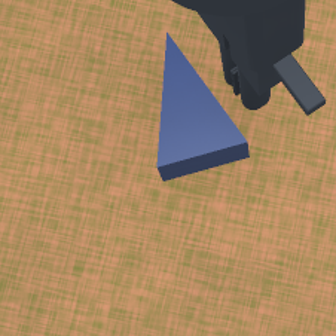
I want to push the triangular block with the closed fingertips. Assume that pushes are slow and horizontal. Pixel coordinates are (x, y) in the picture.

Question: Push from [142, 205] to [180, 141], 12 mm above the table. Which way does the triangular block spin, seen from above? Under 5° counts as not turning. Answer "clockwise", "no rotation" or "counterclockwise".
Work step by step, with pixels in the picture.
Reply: In the picture, it goes mostly up.
The center of mass is at [192, 121].
The push's line passes through the center of mass.
Pushing up, through the center of mass, slides it with almost no turn.
Answer: no rotation
